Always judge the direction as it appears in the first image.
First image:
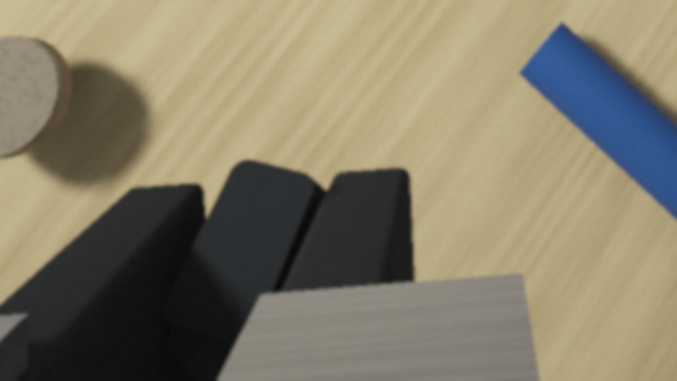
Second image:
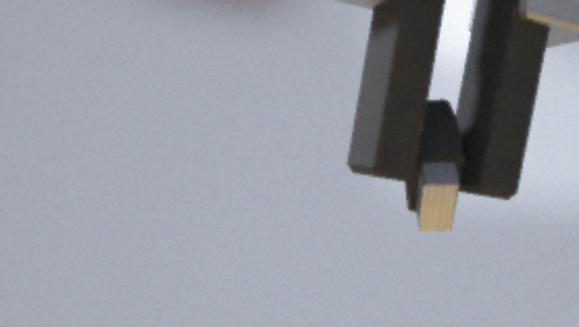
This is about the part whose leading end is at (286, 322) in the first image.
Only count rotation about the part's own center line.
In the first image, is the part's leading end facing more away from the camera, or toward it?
Away

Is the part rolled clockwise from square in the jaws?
Yes

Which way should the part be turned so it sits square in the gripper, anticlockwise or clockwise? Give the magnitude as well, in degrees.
18 deg anticlockwise
